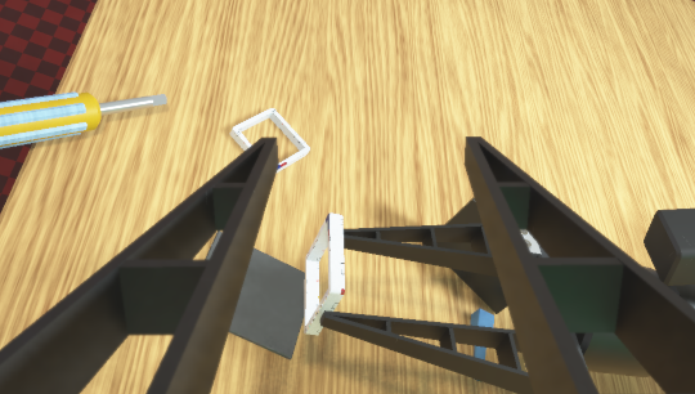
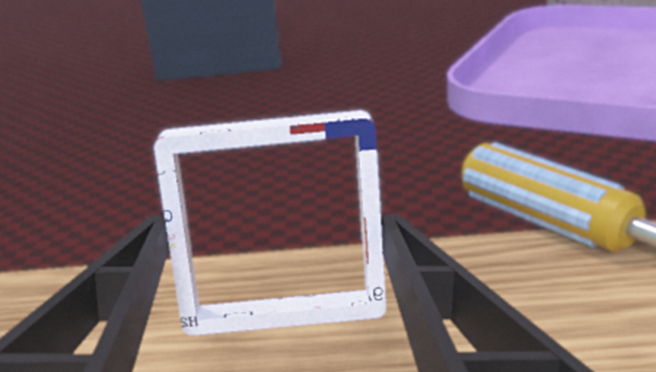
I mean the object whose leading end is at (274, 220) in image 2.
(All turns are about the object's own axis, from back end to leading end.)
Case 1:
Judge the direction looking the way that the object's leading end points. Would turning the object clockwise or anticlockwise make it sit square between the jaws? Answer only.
Clockwise
